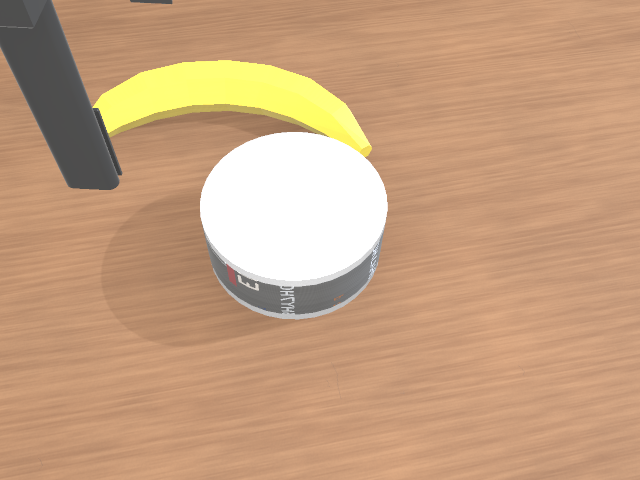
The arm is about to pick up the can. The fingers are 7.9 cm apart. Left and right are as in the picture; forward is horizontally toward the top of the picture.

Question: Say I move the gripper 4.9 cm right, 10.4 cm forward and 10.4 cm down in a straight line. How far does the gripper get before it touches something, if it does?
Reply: About 12.9 cm
